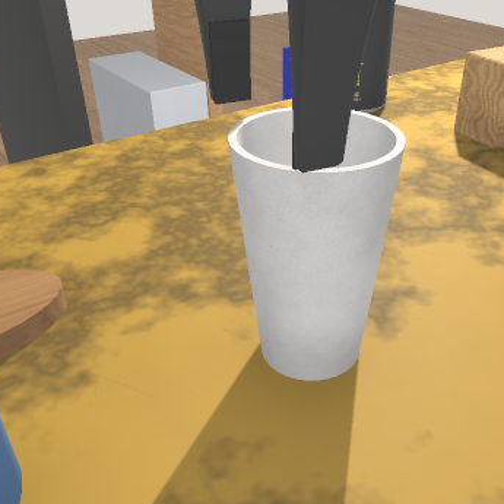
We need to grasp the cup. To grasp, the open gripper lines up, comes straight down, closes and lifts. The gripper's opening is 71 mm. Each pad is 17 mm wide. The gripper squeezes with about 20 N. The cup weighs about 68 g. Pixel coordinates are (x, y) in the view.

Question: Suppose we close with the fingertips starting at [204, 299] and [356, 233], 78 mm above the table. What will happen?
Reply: A finger hits the cup on the way in.
